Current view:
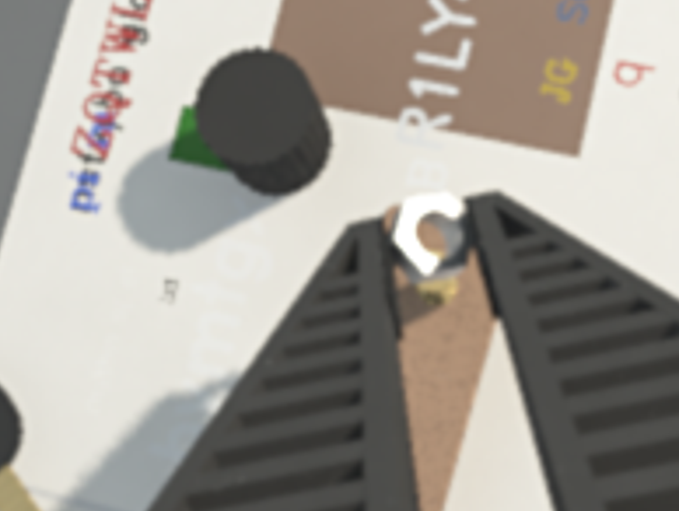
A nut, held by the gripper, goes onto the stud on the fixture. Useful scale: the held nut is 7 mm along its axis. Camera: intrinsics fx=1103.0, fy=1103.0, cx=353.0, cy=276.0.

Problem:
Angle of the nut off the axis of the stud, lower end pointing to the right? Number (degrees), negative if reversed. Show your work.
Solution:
Lower end at [423, 245]
10 mm back along its center line: [444, 227]
If it were straight, that would be at [419, 234]
The difference has a component of 25.2 px to the right
At about 6.19 px/mm, that's 25.2 / 6.19 = 4.1 mm
Its top leans asin(4.1 / 10) = 24° that way, so its lower end points to the left
Answer: -24
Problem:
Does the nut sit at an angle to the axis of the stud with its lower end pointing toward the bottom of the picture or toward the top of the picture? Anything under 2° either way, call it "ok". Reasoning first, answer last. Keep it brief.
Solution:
Lower end at [423, 245]
10 mm back along its center line: [444, 227]
If it were straight, that would be at [419, 234]
The difference has a component of 7.6 px toward the top of the picture
At about 6.05 px/mm, that's 7.6 / 6.05 = 1.3 mm
Its top leans asin(1.3 / 10) = 7° that way, so its lower end points toward the bottom of the picture
Answer: Down
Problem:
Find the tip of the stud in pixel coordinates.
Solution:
[432, 270]
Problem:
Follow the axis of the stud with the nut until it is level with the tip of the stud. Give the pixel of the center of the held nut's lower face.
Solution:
[429, 265]
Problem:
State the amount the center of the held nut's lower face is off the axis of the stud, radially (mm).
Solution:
1.2 mm
